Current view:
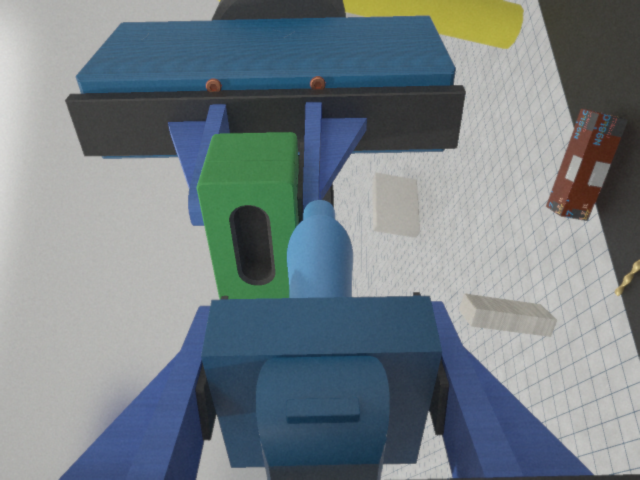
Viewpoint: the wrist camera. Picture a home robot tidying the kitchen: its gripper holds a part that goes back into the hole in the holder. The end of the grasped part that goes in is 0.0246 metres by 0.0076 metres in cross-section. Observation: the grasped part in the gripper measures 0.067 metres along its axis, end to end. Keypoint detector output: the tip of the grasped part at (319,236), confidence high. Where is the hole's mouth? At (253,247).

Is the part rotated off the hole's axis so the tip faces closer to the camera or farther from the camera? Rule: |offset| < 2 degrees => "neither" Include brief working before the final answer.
If it were straight, the part would be seen about 39° from end-on
It's seen about 42° from end-on
Its tail end leans 42 - 39 = 3° farther from the camera, so its tip points closer to the camera
Answer: closer

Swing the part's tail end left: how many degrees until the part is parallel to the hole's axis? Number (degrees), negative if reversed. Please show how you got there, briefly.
Tip at (319,236)
50 mm back along its center line: (323,420)
If it were straight, that would be at (320,413)
The difference has a component of 3.9 px right
At about 5.51 px/mm, that's 3.9 / 5.51 = 0.7 mm
Its tail end leans asin(0.7 / 50) = 1° that way, so its tip points left
Answer: 1

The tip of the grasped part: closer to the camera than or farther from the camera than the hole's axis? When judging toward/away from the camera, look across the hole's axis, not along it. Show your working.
Tip at (319,236), hole at (253,247)
Gap along the axis ≈ 0.7 mm
Pushed straight in, it lands at (319,234)
Its miss has a component of 17.6 px closer to the camera
Scale that way ≈ 3.01 px/mm
Offset = 17.6 / 3.01 = 5.8 mm
Answer: closer

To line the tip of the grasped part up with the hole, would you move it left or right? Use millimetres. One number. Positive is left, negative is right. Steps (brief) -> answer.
Tip at (319,236), hole at (253,247)
Gap along the axis ≈ 0.7 mm
Pushed straight in, it lands at (319,234)
Its miss has a component of 65.5 px right
Scale that way ≈ 3.95 px/mm
Offset = 65.5 / 3.95 = 16.6 mm
Answer: 16.6
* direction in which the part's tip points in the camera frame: [-0.02, -0.67, 0.74]
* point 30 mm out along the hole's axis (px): (240,339)
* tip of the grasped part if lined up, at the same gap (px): (253,249)
